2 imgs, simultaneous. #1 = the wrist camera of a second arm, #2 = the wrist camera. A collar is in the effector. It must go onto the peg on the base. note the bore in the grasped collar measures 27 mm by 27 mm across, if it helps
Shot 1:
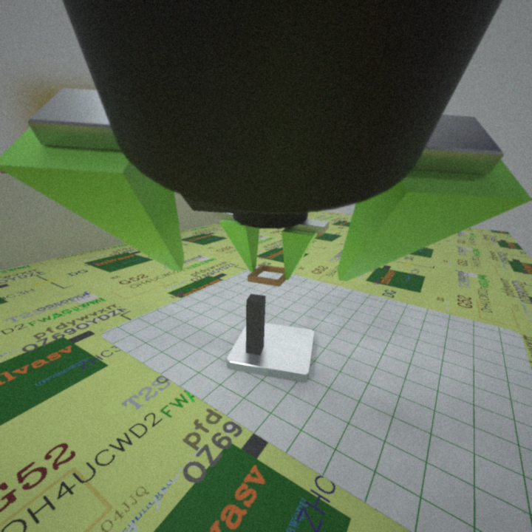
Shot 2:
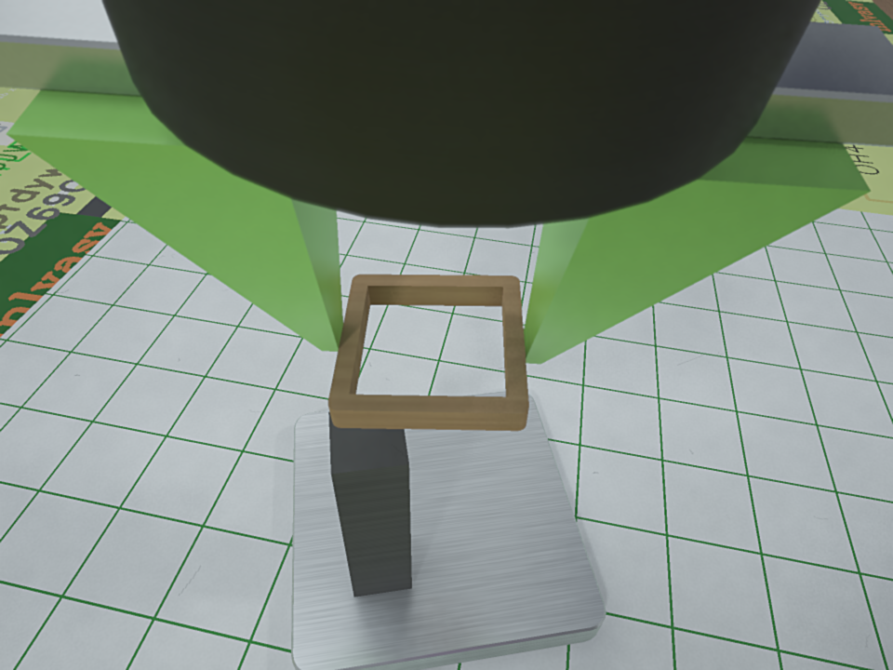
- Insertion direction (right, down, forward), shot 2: [-0.03, 0.71, 0.71]

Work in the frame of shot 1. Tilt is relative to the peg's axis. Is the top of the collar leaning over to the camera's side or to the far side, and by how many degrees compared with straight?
To the camera's side, 2 degrees.

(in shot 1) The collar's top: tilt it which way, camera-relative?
Away from the camera.
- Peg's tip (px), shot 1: (256, 297)
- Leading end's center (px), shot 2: (432, 355)
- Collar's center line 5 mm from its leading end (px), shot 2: (432, 338)
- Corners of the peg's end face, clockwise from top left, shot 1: (250, 293), (265, 295), (262, 302), (246, 300)
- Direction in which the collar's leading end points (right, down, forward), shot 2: [0.02, 0.67, 0.74]
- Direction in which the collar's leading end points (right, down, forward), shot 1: [0.03, 0.93, 0.36]
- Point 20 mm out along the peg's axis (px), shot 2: (361, 375)
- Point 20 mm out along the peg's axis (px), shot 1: (256, 279)

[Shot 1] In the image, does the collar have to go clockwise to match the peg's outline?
No.

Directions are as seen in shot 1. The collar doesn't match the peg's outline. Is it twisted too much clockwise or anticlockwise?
clockwise

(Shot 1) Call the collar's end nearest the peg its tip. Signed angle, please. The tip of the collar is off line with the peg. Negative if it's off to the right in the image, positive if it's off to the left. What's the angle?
-3°

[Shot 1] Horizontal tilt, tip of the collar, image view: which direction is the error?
Right
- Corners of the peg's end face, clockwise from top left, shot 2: (328, 411), (400, 403), (409, 464), (330, 474)
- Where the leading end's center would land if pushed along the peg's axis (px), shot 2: (431, 431)
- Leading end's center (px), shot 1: (270, 277)
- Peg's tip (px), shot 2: (367, 437)

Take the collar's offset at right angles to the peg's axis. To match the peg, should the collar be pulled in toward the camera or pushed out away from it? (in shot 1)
Pushed out

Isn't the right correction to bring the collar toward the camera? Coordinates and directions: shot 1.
No
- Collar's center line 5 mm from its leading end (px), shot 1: (270, 272)
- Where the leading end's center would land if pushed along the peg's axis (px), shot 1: (269, 299)

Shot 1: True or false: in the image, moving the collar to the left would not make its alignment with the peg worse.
True

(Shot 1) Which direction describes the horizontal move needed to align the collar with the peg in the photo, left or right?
Left
